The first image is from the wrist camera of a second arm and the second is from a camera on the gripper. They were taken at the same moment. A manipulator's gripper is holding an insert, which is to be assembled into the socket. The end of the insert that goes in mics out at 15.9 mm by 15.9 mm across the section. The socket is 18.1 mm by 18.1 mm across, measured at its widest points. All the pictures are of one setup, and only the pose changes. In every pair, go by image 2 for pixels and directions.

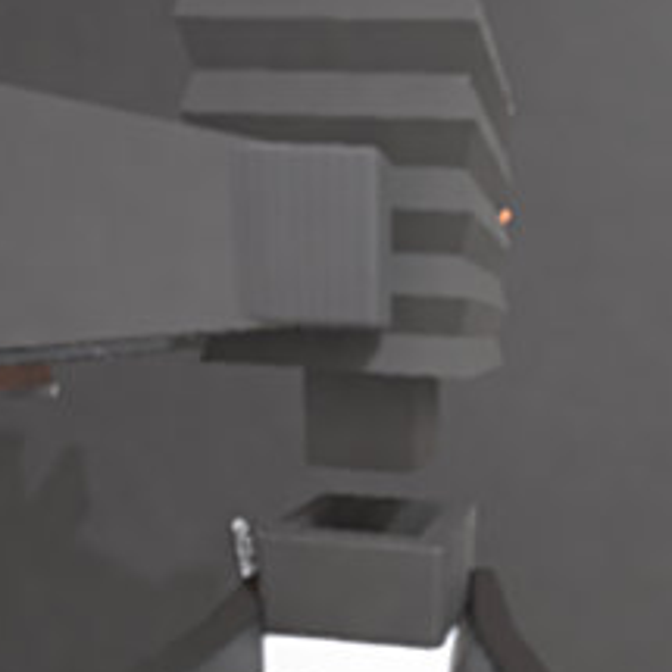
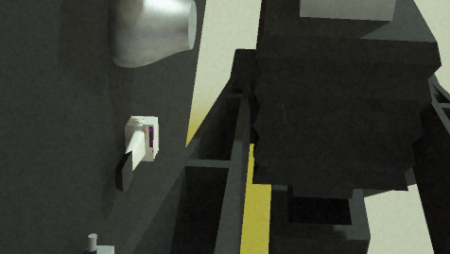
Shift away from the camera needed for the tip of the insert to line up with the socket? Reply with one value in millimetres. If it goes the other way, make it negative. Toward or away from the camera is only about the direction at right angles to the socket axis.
0.0

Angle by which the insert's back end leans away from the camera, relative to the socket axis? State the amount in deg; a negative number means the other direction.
0

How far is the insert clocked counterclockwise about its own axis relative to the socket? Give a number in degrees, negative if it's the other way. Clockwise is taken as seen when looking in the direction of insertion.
0

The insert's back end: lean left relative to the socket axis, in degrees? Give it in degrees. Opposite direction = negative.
0

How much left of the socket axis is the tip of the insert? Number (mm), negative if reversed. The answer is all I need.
0.0
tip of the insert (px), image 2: (320, 176)
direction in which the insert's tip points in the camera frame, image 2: [-0.04, 0.87, 0.49]

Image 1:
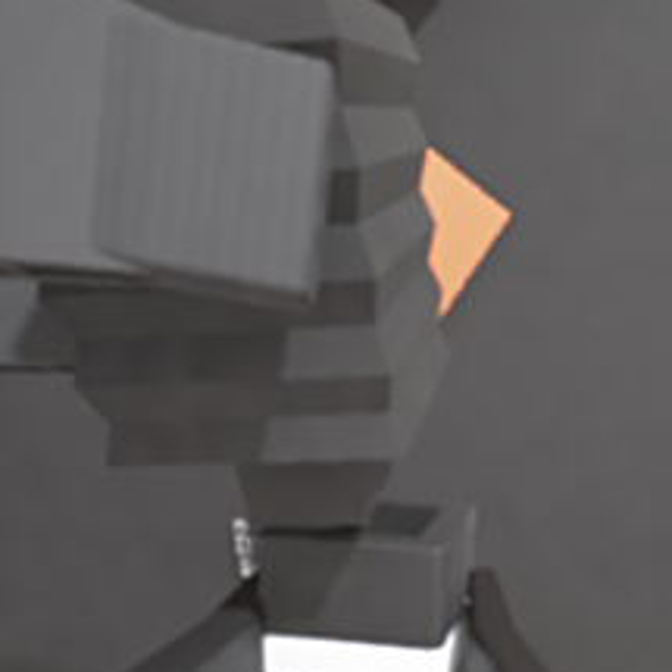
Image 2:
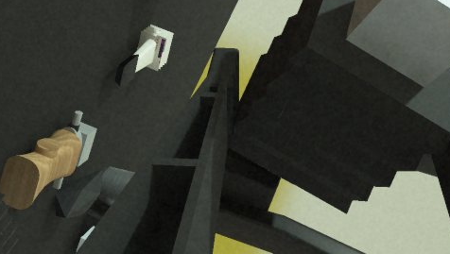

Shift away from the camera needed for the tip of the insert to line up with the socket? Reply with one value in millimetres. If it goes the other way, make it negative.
4.7

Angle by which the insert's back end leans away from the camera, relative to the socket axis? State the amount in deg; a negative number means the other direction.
-6

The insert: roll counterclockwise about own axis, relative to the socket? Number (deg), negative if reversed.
3

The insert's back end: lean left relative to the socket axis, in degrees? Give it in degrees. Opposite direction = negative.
-15

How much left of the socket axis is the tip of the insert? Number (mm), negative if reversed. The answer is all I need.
-9.6
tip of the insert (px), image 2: (277, 150)
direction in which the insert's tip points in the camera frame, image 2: [-0.45, 0.61, 0.65]

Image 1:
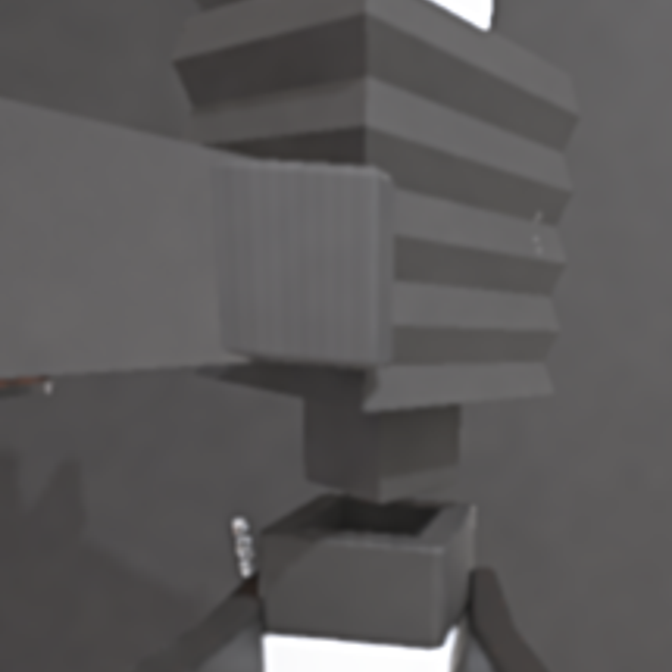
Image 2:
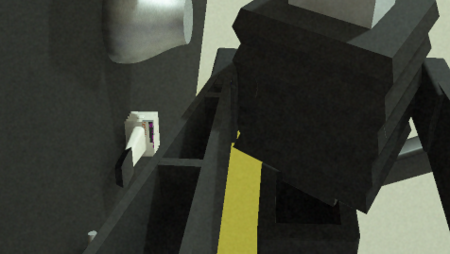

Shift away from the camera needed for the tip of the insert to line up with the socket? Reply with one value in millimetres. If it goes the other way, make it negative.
-2.4

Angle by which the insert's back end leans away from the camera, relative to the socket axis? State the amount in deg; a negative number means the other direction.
2

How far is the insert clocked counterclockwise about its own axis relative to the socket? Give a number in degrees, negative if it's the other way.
-31

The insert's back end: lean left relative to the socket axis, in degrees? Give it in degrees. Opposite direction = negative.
-2

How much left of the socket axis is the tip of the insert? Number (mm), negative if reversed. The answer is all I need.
-3.4
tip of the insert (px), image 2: (320, 176)
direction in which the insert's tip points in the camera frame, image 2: [-0.04, 0.87, 0.49]

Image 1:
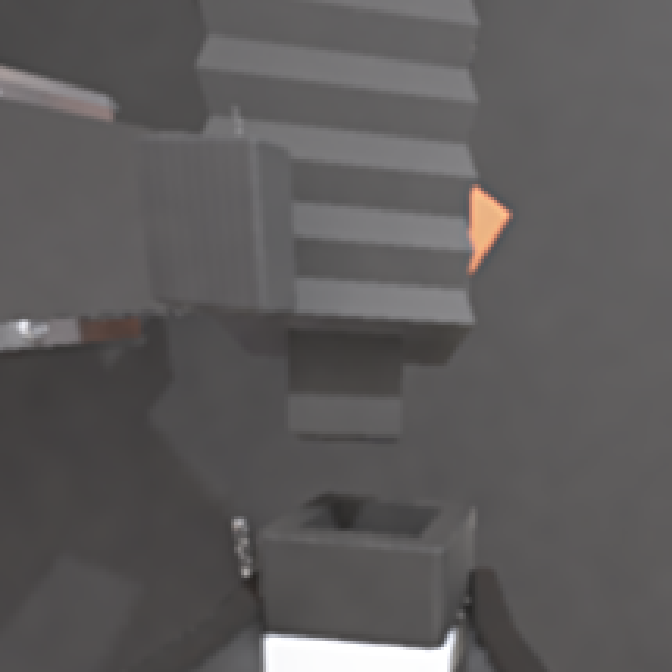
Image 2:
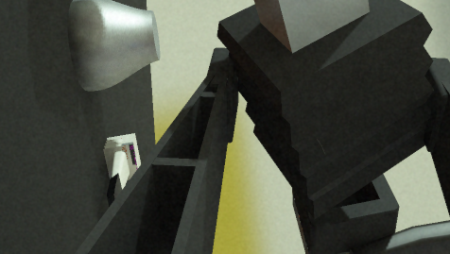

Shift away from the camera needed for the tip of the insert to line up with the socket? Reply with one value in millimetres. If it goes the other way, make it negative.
4.9

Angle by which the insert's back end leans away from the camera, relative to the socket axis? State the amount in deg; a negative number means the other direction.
-7

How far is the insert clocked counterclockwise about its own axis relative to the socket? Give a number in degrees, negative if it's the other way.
17

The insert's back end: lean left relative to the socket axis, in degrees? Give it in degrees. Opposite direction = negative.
9

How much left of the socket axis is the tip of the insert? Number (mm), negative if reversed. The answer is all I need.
-0.7
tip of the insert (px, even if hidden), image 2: (345, 167)
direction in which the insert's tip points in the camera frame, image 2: [0.21, 0.79, 0.58]
